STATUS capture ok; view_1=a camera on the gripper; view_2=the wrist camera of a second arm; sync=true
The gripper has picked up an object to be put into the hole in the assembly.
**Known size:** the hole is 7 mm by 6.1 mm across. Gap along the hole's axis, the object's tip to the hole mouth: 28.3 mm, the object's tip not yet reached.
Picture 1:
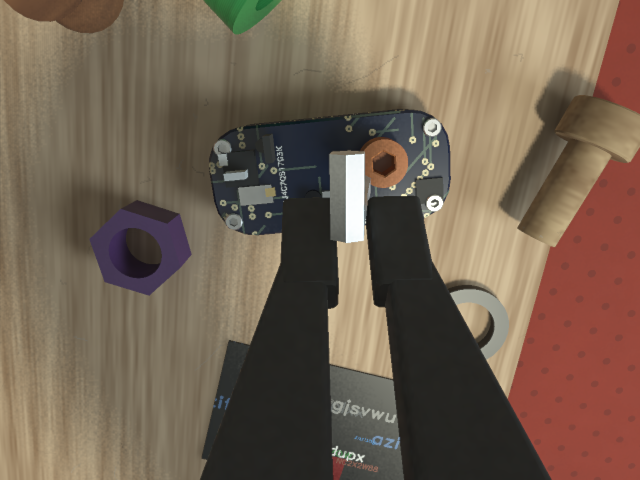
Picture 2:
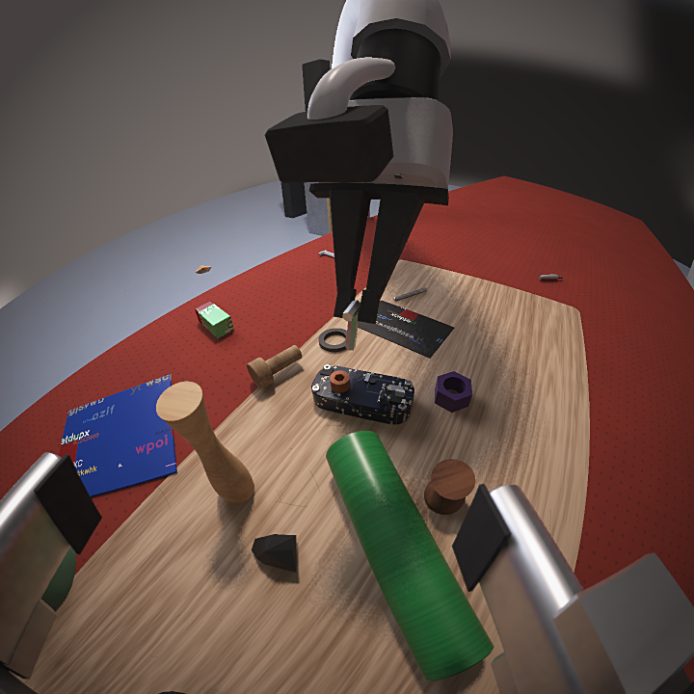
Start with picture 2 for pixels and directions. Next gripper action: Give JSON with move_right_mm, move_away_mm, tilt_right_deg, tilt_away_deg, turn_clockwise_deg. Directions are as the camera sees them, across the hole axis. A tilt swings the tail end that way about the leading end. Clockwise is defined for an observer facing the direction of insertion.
{"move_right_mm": -8.3, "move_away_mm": 3.2, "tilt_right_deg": -7, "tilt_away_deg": 3, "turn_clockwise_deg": -5}

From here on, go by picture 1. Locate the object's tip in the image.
(358, 184)

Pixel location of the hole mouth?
(383, 164)

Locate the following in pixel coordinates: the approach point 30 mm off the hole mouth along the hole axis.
(399, 182)

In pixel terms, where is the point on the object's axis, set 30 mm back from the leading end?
(347, 218)

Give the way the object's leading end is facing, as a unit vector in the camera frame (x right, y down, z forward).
[0.14, -0.29, 0.95]

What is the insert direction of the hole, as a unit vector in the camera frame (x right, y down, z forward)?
[0.01, -0.29, 0.96]

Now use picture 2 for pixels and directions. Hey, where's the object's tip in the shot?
(350, 347)

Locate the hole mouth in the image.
(339, 377)

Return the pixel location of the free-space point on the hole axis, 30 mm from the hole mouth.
(336, 343)

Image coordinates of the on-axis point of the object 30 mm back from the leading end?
(354, 307)

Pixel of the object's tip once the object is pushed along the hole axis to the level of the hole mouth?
(351, 379)

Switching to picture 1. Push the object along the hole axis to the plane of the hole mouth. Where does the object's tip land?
(352, 166)
